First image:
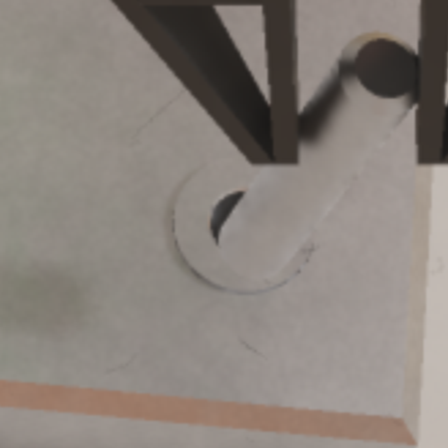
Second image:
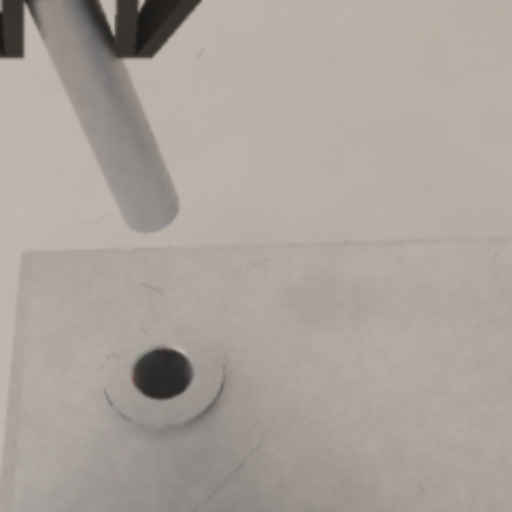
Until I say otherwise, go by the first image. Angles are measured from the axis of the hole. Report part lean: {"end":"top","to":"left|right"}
{"end":"top","to":"right"}
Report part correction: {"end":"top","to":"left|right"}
{"end":"top","to":"left"}
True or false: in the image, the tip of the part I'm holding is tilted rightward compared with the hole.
False
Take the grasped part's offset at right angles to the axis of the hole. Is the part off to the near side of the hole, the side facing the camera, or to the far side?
near
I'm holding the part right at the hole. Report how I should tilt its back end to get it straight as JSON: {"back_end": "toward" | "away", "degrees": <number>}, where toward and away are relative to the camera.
{"back_end": "toward", "degrees": 2.1}
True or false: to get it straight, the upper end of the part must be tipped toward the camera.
True
